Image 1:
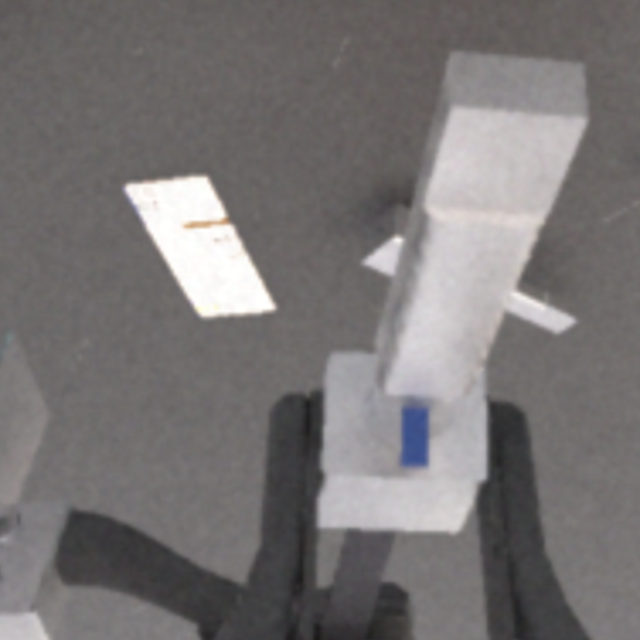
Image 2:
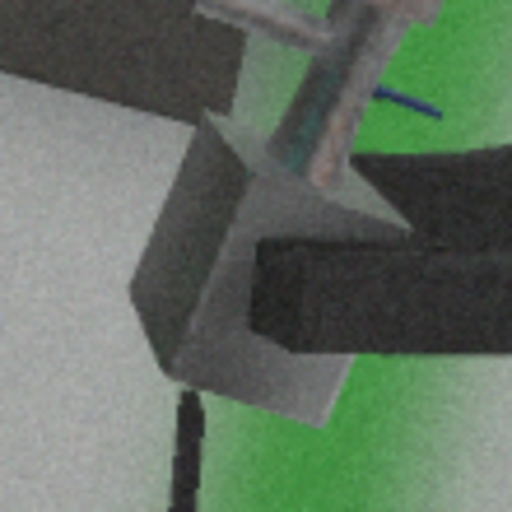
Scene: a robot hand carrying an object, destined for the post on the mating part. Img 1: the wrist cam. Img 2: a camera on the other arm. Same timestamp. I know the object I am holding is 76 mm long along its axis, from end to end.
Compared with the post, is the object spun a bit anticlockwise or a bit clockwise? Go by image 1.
anticlockwise
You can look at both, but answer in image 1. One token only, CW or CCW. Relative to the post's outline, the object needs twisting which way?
CW
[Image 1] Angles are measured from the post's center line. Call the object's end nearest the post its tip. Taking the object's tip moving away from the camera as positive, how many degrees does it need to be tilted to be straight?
-17.6°
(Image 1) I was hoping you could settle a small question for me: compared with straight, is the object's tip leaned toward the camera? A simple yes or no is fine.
No
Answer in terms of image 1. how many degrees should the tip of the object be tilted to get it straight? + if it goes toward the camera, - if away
+17.6°
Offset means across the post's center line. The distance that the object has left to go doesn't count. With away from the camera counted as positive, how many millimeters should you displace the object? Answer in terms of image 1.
1.8 mm
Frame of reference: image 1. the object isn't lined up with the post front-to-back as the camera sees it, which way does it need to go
back, away from the camera
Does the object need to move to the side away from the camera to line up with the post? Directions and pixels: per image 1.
Yes
